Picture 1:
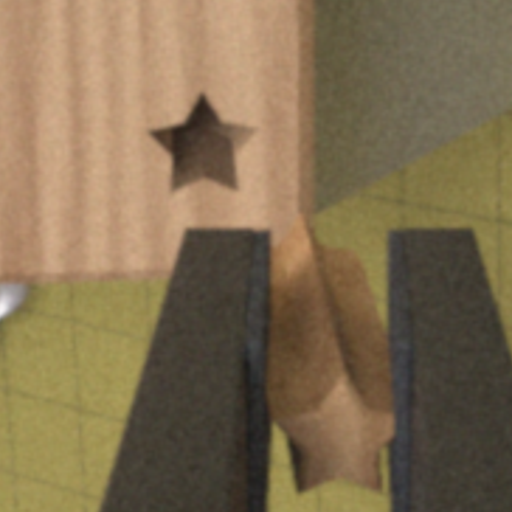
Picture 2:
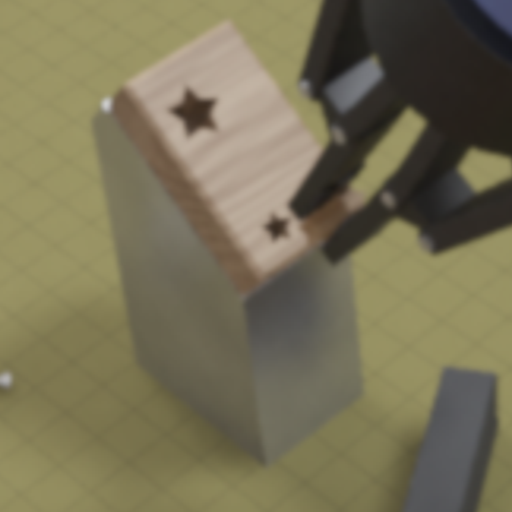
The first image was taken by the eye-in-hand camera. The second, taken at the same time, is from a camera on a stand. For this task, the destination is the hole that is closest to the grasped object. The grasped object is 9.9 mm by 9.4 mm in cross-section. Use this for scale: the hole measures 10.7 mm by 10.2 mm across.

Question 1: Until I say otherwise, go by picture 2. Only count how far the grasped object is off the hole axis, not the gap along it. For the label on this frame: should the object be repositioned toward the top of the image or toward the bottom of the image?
Top

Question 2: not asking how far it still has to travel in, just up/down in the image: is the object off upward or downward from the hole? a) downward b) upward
a

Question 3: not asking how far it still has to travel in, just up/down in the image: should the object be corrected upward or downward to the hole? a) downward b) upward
b

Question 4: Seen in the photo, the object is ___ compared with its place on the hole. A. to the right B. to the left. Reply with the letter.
A
